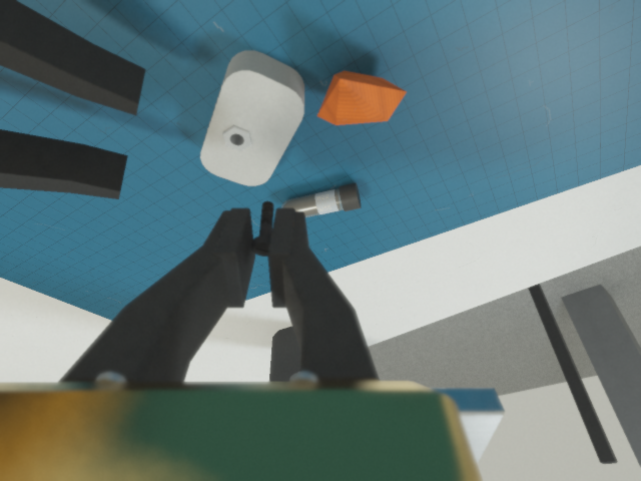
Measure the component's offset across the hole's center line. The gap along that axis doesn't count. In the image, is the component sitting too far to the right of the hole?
Yes

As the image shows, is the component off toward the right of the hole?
Yes

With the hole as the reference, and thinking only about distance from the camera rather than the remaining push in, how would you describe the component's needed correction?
Closer to the camera

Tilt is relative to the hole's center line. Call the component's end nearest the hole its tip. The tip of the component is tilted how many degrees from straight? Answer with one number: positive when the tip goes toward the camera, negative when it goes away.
+2°

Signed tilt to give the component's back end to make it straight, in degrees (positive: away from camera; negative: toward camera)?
-2°

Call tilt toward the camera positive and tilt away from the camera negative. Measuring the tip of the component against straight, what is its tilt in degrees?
+2°
